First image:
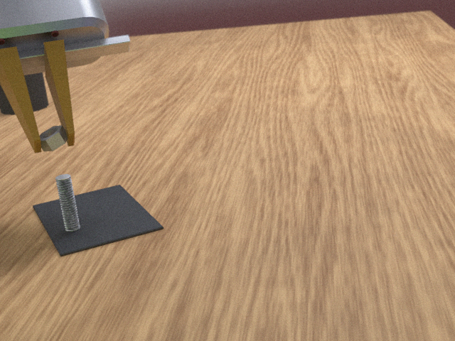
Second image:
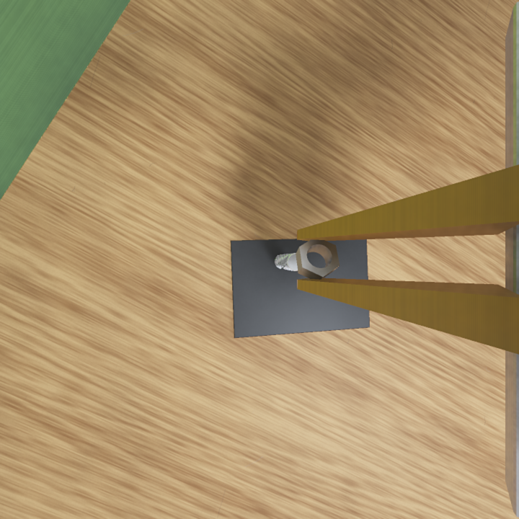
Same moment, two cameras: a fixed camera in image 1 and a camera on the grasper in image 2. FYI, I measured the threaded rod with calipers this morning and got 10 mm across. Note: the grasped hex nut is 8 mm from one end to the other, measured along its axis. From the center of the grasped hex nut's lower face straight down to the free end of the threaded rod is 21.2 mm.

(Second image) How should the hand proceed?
Tilt the grasped hex nut's back end 20.7 degrees toward the bottom of the picture and 4.5 degrees away from the viewer, pivoting on its leading end. Move the grasped hex nut 2.4 mm toward the viewer. Then push it straight on.
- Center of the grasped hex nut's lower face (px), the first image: [56, 144]
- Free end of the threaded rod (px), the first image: [62, 176]
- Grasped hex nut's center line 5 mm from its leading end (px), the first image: [52, 137]
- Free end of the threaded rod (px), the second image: [296, 262]
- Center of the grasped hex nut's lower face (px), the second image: [314, 262]
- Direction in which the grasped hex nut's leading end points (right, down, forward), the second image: [-0.06, 0.36, 0.93]
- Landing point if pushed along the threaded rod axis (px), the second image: [300, 262]
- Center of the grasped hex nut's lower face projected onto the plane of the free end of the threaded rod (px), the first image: [62, 175]
